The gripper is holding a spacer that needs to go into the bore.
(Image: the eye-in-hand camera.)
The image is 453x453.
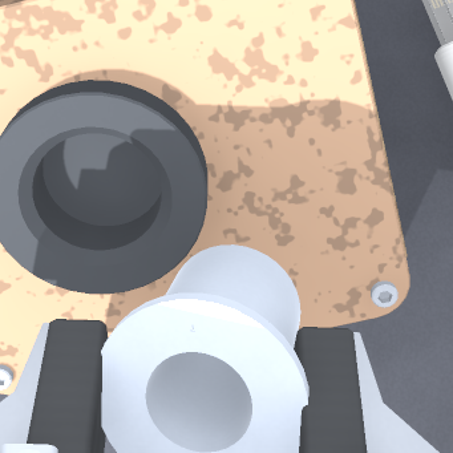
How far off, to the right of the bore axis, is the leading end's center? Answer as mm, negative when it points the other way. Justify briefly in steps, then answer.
Leading end at (234, 306), bore at (95, 198)
Gap along the axis ≈ 8.9 mm
Pushed straight in, it lands at (234, 277)
Its miss has a component of 147.6 px right
Scale that way ≈ 5.72 px/mm
Offset = 147.6 / 5.72 = 25.8 mm
So: 25.8
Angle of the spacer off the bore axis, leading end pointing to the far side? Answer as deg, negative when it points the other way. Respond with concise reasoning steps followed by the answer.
Leading end at (234, 306)
20 mm back along its center line: (209, 373)
If it were straight, that would be at (236, 390)
The difference has a component of 10.5 px to the near side
At about 5.85 px/mm, that's 10.5 / 5.85 = 1.8 mm
Its rear end leans asin(1.8 / 20) = 5° that way, so its leading end points to the far side
So: 5
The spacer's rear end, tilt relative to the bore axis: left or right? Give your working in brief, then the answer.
Leading end at (234, 306)
20 mm back along its center line: (209, 373)
If it were straight, that would be at (236, 390)
The difference has a component of 29.5 px left
At about 6.96 px/mm, that's 29.5 / 6.96 = 4.2 mm
Its rear end leans asin(4.2 / 20) = 12° that way, so its leading end points right
So: left
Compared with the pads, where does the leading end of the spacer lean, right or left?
right
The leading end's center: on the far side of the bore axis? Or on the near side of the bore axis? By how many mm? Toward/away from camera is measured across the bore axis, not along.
far side, 12.2 mm
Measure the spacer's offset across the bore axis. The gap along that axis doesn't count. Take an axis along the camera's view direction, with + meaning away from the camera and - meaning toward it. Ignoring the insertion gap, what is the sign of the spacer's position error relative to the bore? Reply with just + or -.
+
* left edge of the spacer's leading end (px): (171, 292)
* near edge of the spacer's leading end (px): (245, 246)
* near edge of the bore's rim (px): (101, 138)
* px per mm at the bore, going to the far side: 5.2
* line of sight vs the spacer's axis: 30 deg
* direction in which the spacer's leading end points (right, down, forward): [0.19, -0.17, 0.97]
